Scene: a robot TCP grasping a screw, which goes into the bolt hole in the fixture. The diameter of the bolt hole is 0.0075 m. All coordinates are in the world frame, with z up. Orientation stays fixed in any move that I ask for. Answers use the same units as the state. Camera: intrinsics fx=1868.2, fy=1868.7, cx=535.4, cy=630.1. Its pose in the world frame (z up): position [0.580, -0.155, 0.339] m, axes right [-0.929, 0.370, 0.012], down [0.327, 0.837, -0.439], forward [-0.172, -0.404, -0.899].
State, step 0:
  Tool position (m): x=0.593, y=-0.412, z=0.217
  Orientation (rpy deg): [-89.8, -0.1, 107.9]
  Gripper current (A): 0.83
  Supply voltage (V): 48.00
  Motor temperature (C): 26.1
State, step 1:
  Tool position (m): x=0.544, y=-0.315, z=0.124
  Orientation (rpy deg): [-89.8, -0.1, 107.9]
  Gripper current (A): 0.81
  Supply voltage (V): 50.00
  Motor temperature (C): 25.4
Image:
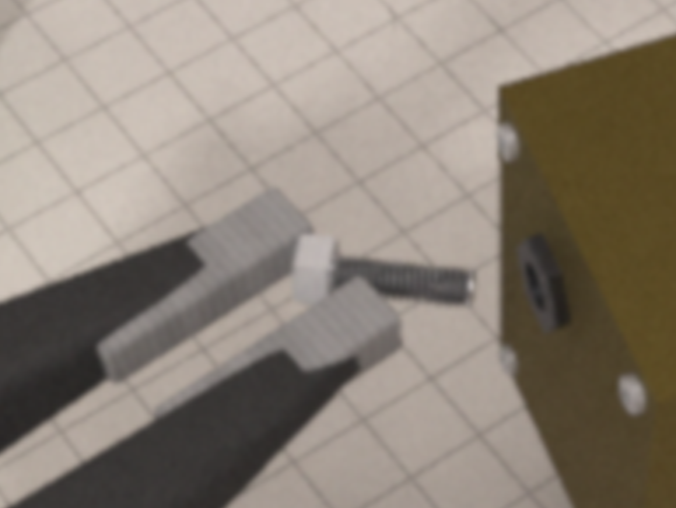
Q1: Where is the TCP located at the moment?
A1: x=0.544, y=-0.315, z=0.124
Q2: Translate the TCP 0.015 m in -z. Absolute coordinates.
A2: x=0.544, y=-0.315, z=0.109
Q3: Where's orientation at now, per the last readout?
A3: [-89.8, -0.1, 107.9]
